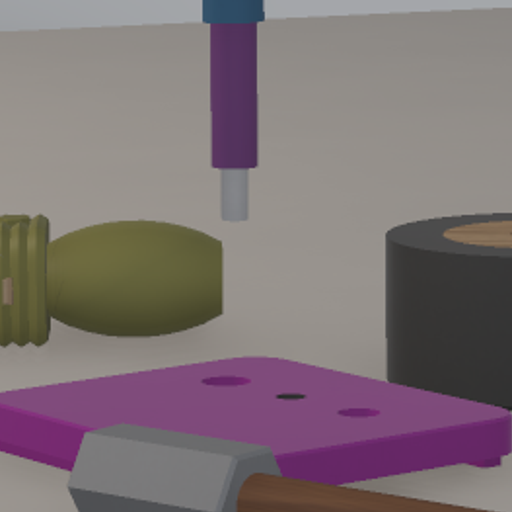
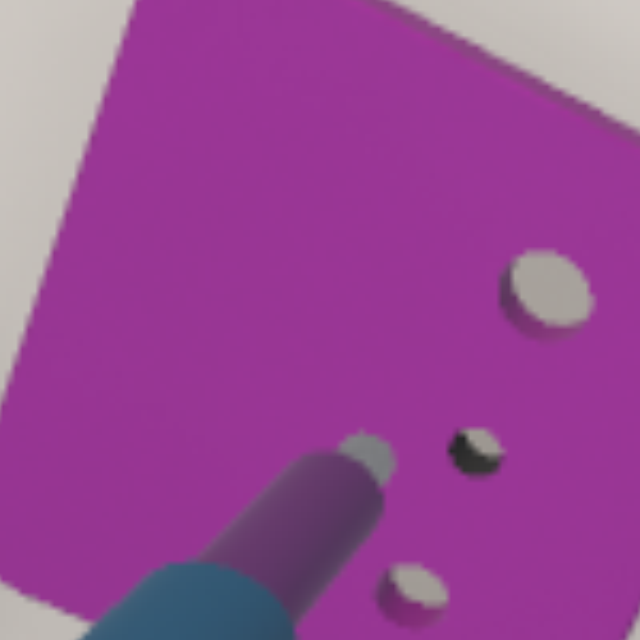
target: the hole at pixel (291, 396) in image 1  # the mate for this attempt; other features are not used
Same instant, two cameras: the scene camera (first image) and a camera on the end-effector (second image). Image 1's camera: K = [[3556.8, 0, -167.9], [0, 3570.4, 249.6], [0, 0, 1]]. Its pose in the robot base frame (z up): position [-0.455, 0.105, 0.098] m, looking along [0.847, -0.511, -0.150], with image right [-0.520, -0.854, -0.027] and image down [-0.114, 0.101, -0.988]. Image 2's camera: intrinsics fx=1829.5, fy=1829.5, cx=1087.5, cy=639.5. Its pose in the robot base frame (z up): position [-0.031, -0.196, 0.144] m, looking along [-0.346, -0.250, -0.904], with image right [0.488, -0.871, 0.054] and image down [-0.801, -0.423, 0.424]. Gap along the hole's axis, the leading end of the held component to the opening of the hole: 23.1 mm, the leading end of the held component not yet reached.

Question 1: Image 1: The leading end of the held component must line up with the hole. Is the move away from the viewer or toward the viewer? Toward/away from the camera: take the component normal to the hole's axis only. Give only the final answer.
toward
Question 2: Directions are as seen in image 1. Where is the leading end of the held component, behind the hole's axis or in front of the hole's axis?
behind
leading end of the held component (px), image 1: (235, 219)
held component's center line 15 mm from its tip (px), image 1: (234, 105)
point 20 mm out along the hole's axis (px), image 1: (289, 245)
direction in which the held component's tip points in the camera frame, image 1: [0.03, 0.99, 0.15]
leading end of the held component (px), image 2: (367, 458)
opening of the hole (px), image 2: (475, 452)
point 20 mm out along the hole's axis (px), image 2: (402, 550)
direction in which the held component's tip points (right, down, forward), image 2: [-0.05, -0.43, 0.90]
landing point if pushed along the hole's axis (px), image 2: (459, 356)
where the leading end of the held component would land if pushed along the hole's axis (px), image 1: (236, 392)
